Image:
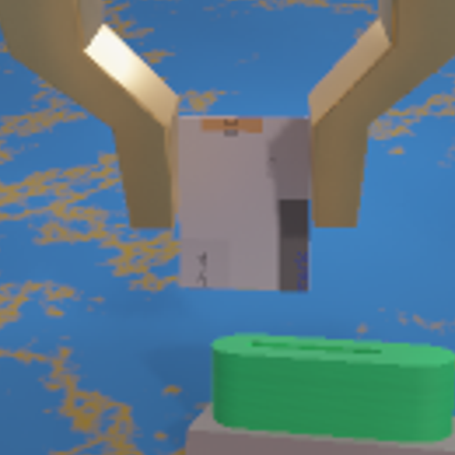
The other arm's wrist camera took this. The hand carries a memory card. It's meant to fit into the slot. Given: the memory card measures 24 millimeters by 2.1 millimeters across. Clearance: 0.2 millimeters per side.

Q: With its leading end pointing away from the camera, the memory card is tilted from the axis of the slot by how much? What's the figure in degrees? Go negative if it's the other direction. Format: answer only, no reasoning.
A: 1
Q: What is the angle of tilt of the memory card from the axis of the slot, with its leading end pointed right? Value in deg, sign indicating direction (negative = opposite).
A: -1
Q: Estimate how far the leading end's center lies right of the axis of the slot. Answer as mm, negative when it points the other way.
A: -13.0
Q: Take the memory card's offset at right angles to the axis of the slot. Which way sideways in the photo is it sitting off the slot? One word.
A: left
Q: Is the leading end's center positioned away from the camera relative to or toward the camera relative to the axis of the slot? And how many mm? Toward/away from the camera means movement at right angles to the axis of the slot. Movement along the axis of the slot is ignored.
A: Hard to tell from this view: probably between 2.0 mm away and 12.0 mm away. A closer look or another angle would help.
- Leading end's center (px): (244, 288)
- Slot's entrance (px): (314, 347)
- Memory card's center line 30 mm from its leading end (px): (244, 127)
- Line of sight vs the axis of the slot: 74°
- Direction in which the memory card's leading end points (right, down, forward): [0.02, 0.96, 0.29]
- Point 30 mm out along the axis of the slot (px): (315, 185)
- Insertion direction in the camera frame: [0.03, 0.96, 0.28]
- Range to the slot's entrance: 20.6 cm
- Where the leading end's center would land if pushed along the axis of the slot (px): (244, 341)
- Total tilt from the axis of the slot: 1°
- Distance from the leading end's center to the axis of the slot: 13.6 mm
